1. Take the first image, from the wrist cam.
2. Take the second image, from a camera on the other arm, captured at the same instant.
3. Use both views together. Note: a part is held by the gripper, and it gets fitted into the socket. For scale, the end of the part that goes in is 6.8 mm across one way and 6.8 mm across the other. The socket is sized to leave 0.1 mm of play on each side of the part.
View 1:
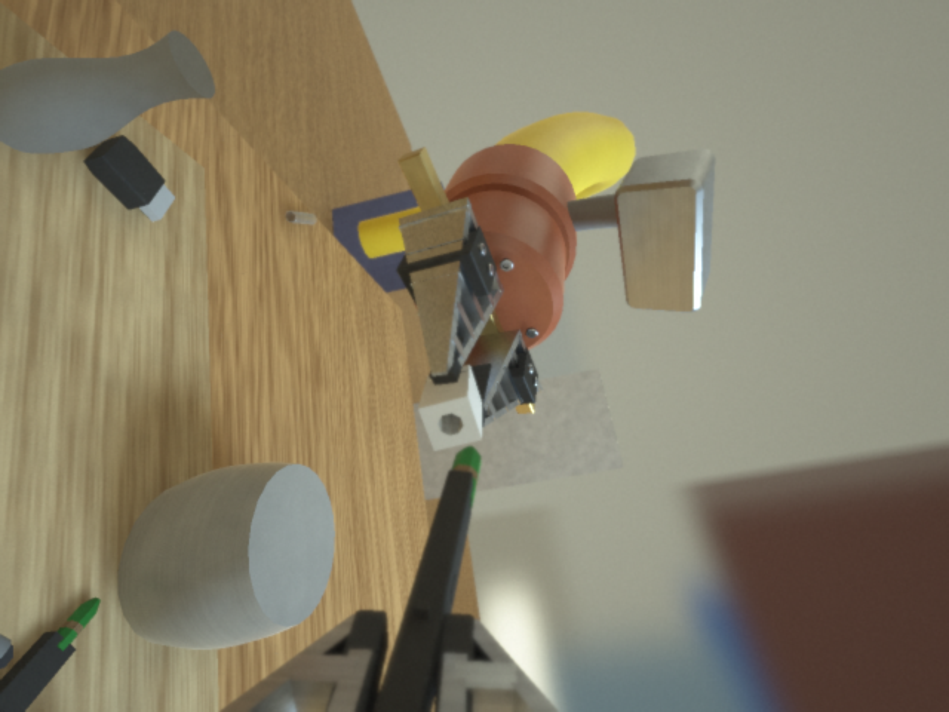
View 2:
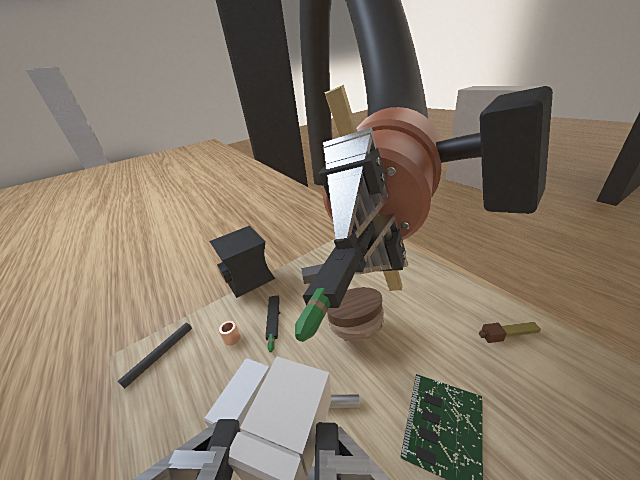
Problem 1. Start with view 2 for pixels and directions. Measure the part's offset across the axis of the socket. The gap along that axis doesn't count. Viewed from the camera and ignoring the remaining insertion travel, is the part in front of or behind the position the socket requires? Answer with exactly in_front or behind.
in_front
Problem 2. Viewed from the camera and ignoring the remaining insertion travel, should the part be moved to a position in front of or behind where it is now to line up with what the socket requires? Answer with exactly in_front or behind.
behind
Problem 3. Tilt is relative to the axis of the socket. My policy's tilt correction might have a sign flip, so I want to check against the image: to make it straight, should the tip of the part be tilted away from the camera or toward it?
The tip should be tilted away from the camera.
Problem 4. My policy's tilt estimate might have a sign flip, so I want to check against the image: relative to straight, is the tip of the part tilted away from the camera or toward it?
The tip is tilted toward the camera.
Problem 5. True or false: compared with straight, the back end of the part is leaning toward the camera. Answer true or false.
false
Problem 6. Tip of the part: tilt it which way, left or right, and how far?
3.5° to the right
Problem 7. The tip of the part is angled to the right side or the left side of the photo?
It is angled to the left side.
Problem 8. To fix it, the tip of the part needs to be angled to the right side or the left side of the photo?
It needs to be angled to the right side.
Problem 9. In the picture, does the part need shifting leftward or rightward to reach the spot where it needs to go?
It needs shifting rightward.
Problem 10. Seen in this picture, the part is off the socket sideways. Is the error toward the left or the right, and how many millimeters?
Toward the left, 5.8 mm
